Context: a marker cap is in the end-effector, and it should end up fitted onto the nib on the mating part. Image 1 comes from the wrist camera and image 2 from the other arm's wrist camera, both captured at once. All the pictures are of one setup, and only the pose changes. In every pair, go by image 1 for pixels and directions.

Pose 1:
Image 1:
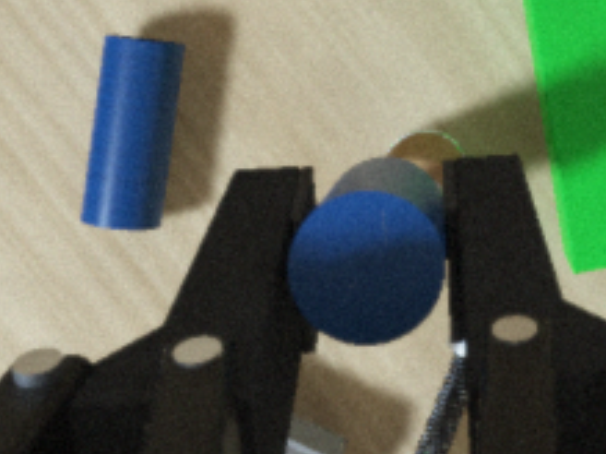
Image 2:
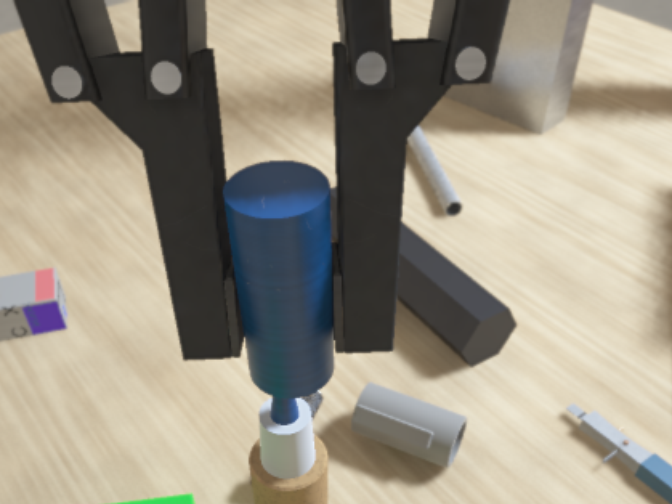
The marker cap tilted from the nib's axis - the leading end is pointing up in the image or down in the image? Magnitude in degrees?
0°
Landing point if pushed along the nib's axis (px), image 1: [389, 207]

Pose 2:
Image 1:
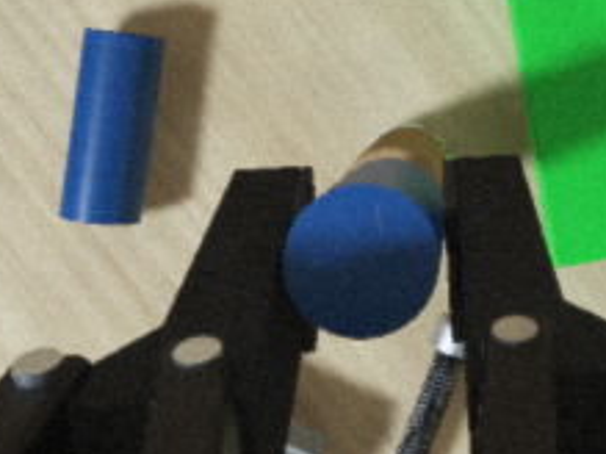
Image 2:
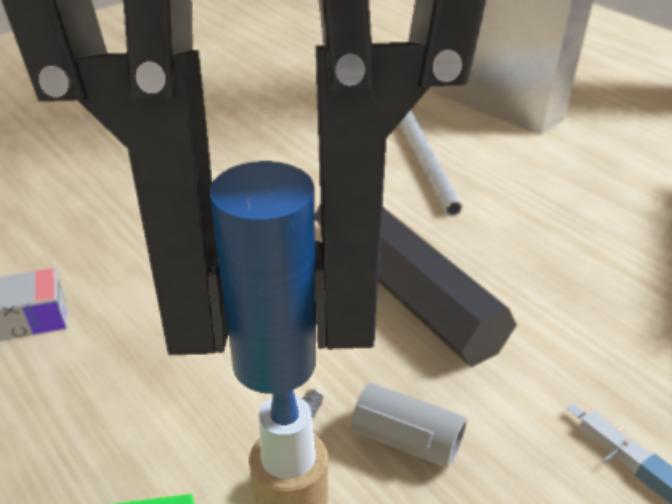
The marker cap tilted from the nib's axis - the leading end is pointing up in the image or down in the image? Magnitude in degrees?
Down, 1°
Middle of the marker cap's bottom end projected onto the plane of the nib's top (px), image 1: [391, 210]

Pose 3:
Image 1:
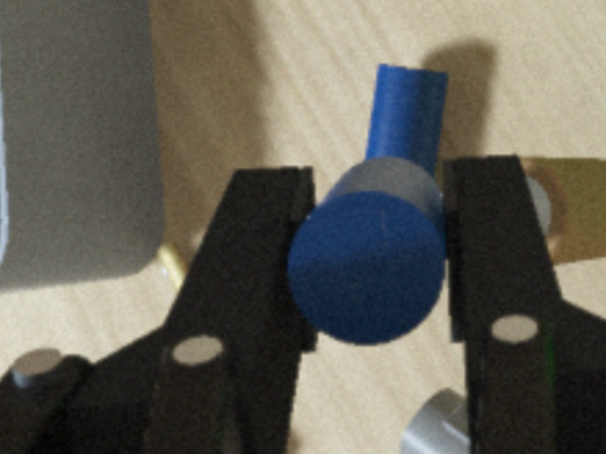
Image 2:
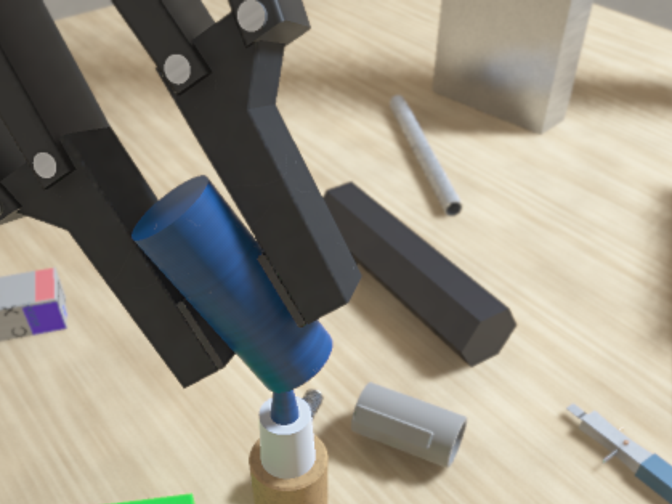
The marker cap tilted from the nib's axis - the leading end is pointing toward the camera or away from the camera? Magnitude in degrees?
Away, 31°
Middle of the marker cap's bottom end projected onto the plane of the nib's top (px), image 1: [411, 213]

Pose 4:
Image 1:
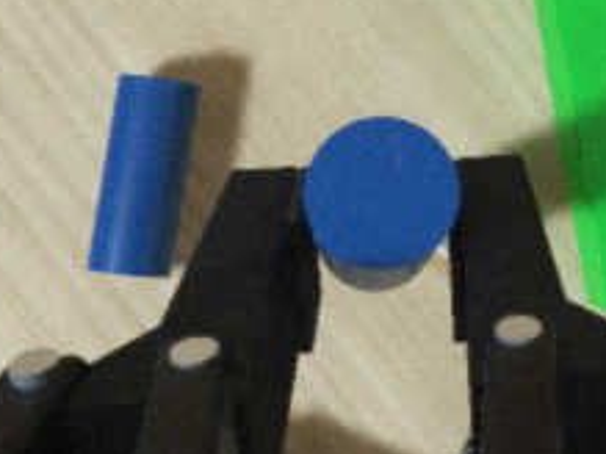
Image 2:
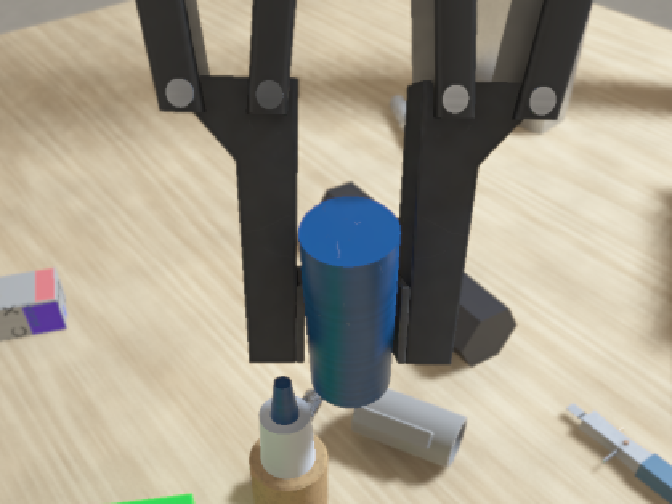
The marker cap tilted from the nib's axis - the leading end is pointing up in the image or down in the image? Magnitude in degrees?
Down, 7°
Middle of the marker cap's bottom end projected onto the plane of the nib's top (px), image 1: [376, 231]
